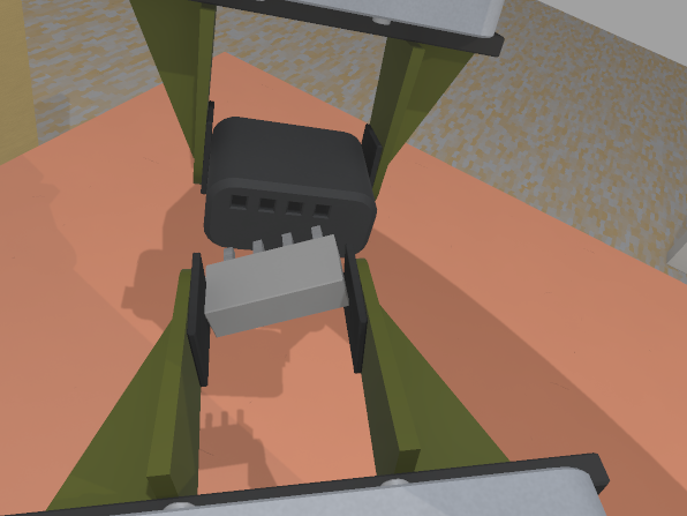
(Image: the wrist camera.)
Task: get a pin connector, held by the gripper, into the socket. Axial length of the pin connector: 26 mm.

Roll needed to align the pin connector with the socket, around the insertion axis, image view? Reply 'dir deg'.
cw 24

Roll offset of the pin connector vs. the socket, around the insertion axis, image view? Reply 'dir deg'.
ccw 24

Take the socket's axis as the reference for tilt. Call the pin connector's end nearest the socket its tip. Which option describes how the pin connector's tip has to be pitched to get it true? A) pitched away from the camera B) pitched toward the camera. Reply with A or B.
B

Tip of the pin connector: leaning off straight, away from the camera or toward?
Away

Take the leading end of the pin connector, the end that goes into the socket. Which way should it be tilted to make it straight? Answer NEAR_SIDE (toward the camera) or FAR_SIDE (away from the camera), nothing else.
NEAR_SIDE

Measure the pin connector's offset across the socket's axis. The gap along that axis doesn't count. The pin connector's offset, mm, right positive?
-2.7 mm

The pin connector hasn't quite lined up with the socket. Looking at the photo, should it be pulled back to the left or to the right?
It should be pulled back to the right.

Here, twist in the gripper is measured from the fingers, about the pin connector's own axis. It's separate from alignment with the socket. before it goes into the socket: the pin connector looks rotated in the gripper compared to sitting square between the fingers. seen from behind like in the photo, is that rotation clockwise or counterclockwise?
counterclockwise

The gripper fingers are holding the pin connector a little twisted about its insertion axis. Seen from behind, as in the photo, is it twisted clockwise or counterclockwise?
Counterclockwise
